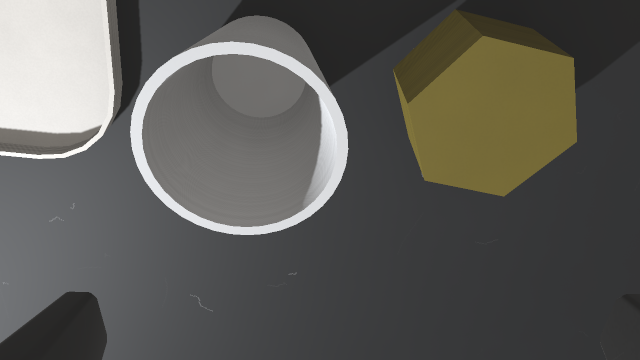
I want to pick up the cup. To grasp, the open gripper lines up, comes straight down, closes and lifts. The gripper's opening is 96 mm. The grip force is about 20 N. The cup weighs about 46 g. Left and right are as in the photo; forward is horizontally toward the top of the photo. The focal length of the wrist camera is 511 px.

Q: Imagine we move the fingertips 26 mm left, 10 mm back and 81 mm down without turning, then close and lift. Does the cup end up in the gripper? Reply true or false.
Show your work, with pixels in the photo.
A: Open fingertips: [115, 157] and [403, 160]
Their height above the table: 68 mm
Way in: clear.
The fingers overlap it by 6 mm from their tips.
Width at the pads: 66 mm
Once gripped, the pads press on it head-on.
Weight: about 46 g
Center of mass: [252, 101], 7 mm horizontally from the middle of where it's gripped
The pads can hold that.
Answer: true

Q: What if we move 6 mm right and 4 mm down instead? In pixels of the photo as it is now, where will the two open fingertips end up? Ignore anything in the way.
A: [141, 301] and [628, 302]

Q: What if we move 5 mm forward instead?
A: [96, 296] and [615, 299]
